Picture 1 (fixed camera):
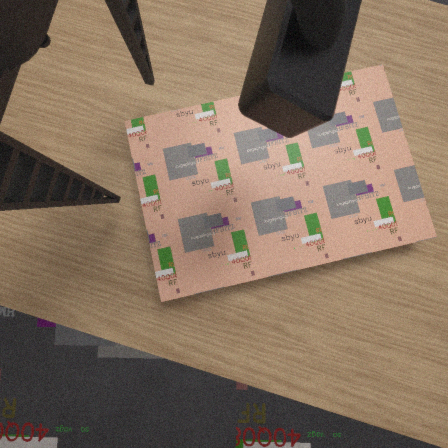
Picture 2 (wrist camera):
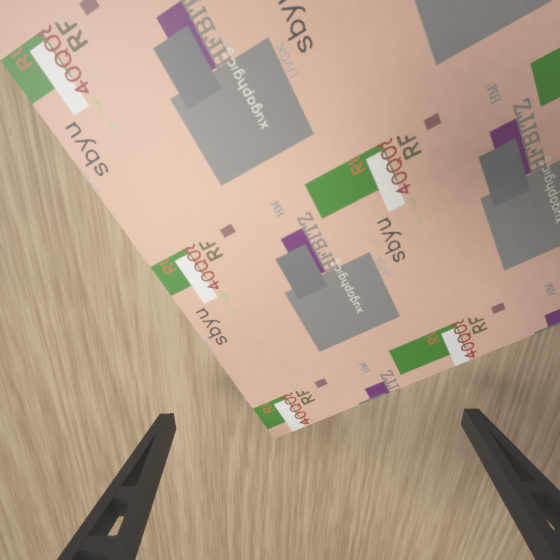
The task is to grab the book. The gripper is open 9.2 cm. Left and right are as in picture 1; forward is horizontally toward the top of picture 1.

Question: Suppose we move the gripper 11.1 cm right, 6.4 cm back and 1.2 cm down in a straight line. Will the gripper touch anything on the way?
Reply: Yes
